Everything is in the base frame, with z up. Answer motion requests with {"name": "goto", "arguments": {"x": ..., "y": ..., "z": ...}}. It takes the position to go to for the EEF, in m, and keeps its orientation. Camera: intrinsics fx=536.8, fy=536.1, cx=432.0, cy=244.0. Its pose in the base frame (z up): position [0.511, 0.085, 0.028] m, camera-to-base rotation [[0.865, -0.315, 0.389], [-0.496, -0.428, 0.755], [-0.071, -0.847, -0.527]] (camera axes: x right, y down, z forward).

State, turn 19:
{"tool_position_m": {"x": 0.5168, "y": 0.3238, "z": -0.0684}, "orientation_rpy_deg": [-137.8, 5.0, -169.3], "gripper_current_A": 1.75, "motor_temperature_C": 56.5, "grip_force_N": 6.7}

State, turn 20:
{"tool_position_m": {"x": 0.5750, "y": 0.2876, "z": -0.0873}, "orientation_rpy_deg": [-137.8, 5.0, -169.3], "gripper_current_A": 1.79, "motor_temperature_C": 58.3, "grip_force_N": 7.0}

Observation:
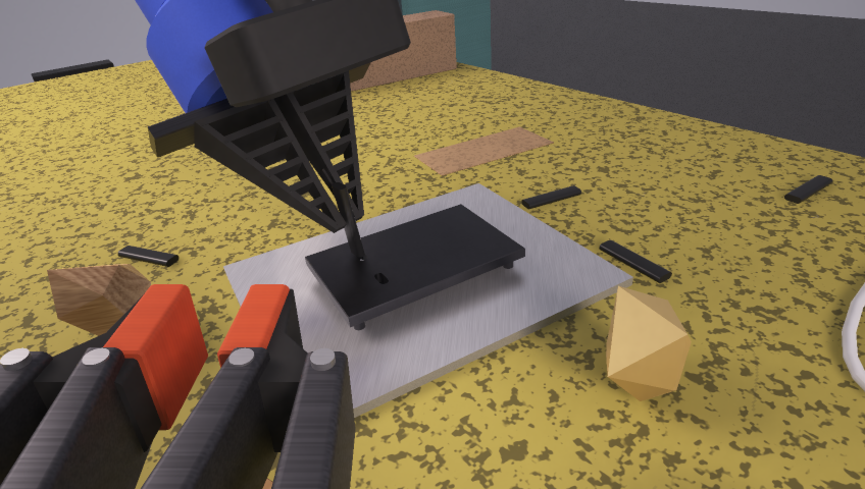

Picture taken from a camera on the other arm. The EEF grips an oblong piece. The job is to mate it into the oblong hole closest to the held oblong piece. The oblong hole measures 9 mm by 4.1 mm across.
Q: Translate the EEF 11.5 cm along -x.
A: {"name": "goto", "arguments": {"x": 0.4600, "y": 0.2876, "z": -0.0873}}
